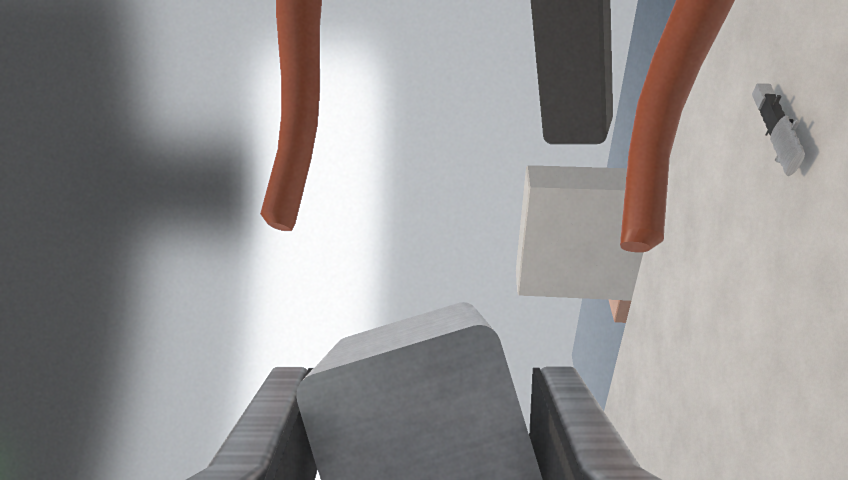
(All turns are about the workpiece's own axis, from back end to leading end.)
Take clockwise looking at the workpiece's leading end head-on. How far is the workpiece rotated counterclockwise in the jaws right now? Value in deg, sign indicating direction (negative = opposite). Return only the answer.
-17
